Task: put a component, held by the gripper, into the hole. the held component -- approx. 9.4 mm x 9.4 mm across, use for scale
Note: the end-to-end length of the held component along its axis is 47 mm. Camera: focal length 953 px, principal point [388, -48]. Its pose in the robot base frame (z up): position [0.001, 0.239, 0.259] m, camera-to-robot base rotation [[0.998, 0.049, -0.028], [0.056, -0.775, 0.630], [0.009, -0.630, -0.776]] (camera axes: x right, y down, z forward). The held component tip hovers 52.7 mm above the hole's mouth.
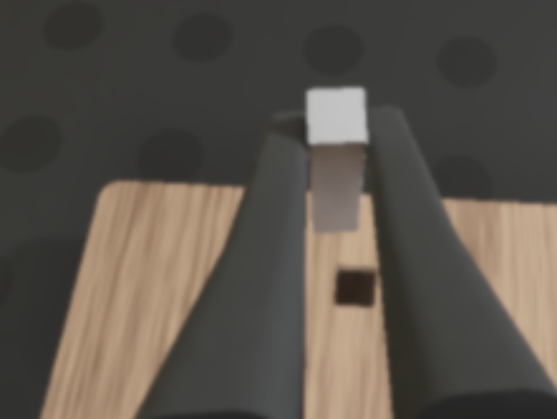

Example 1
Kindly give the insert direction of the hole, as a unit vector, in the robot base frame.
[0.00, 0.00, -1.00]

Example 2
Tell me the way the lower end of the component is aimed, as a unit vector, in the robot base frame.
[-0.05, 0.09, -0.99]

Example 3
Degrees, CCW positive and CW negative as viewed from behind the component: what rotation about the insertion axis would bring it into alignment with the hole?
-7°

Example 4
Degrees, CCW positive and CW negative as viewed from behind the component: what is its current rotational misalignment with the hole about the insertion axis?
7°

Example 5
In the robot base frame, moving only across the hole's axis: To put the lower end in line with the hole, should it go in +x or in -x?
+x

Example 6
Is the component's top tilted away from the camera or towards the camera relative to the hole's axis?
towards

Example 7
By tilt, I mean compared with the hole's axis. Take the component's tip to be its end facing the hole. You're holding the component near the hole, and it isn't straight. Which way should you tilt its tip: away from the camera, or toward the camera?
toward

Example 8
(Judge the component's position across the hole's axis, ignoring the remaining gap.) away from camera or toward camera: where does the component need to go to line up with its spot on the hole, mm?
away from camera, 3 mm
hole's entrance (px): [355, 285]
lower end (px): [334, 210]
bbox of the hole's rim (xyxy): [332, 263, 377, 308]
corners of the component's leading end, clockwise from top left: [311, 189], [356, 186], [358, 231], [312, 234]
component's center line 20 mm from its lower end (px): [335, 174]
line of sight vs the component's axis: 19 degrees
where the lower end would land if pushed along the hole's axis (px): [341, 299]
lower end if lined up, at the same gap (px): [350, 194]
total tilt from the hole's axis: 6 degrees
